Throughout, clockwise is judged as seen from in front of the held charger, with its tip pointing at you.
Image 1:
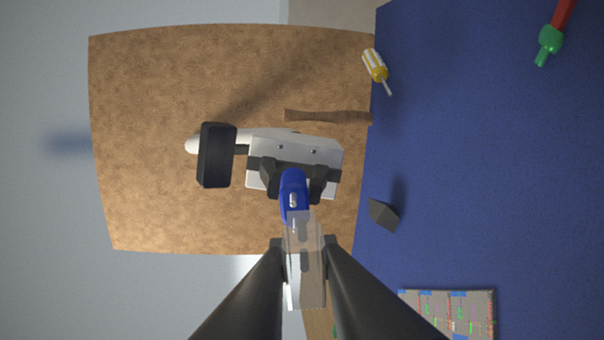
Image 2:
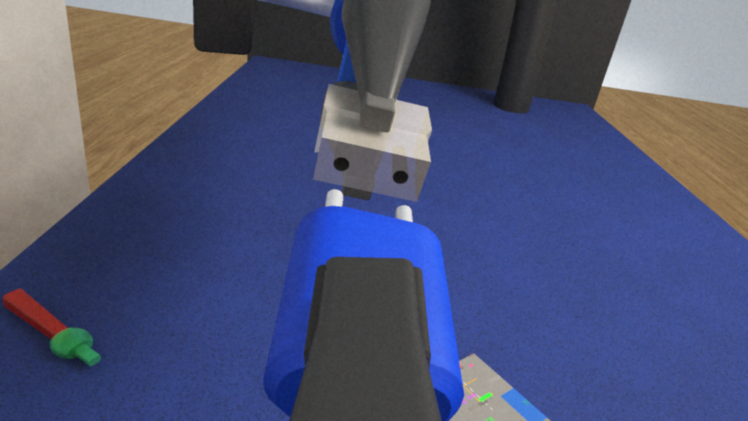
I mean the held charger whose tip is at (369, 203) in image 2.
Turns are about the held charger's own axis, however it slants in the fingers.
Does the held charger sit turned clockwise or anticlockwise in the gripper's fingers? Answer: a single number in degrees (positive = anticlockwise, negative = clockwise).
+13.7
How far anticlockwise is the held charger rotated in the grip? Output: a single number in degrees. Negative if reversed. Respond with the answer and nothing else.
+13.7
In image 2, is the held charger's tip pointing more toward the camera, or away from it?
Away
